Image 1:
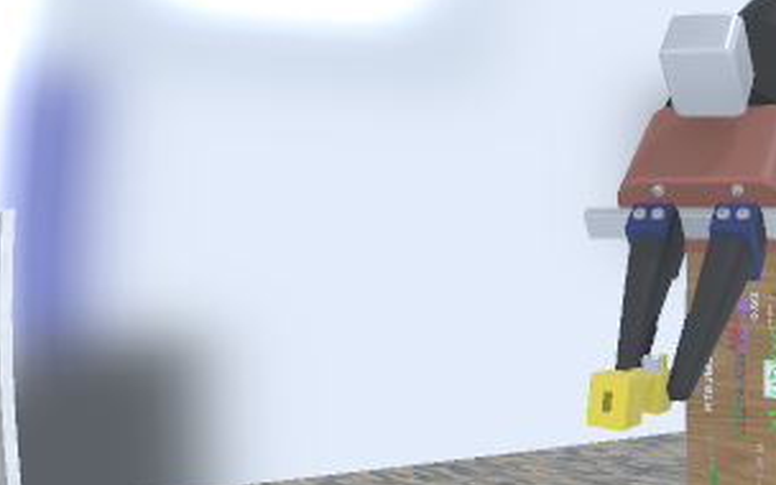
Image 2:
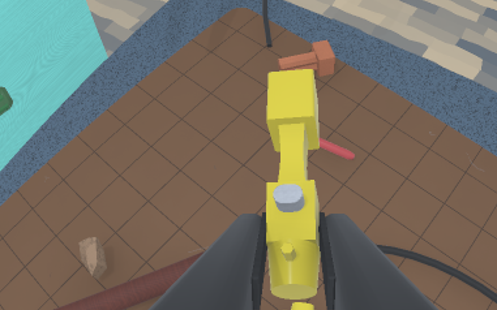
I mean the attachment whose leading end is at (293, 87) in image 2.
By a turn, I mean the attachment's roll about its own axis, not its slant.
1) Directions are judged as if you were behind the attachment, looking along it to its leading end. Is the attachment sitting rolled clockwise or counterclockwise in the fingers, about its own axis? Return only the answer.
Counterclockwise
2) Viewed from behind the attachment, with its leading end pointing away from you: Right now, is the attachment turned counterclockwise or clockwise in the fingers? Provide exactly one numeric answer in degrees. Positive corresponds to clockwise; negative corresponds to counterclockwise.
-7
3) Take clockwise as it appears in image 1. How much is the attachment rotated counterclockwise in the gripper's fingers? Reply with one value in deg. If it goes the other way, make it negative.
-7
